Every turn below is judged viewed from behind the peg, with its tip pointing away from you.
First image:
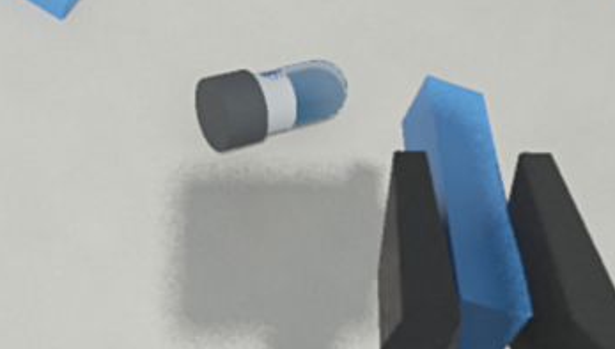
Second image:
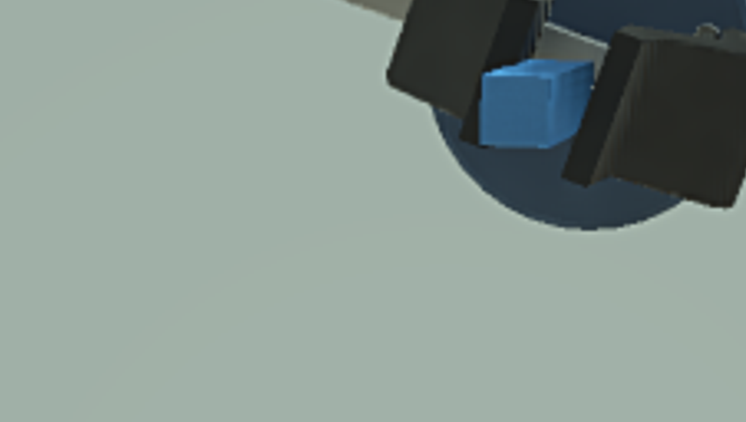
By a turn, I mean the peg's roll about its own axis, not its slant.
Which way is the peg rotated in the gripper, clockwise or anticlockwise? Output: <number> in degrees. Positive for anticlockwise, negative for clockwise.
-19

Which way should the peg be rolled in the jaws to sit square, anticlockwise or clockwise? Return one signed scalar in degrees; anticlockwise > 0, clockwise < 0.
19
